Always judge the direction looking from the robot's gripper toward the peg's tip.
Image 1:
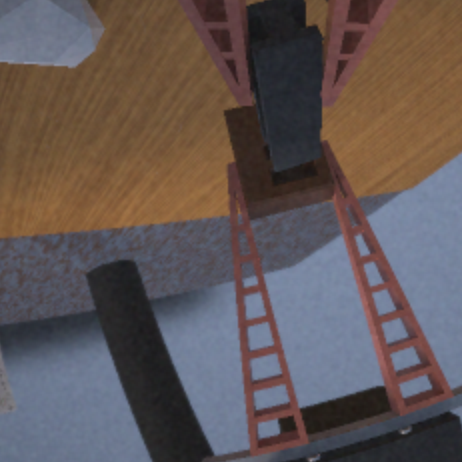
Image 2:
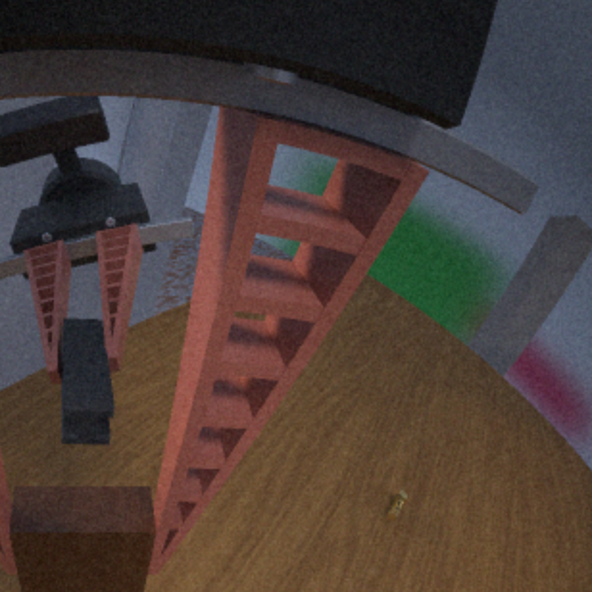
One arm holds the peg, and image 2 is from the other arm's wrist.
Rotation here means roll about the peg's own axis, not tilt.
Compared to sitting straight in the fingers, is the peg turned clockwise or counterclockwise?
counterclockwise
